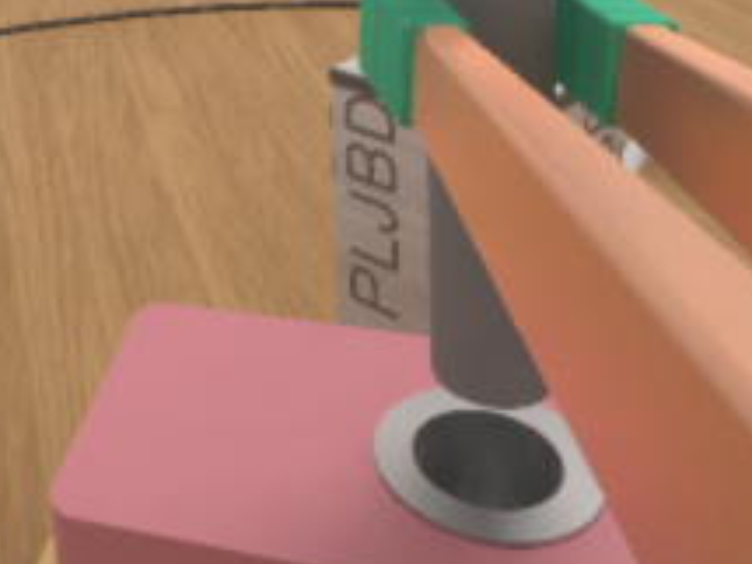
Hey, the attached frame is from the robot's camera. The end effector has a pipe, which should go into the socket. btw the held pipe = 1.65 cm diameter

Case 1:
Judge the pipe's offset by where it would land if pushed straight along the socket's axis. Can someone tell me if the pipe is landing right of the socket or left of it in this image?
It's landing right of it.

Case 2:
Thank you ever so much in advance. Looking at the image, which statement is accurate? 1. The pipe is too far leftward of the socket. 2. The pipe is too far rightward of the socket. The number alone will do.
2

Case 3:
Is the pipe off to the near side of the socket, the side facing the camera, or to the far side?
far
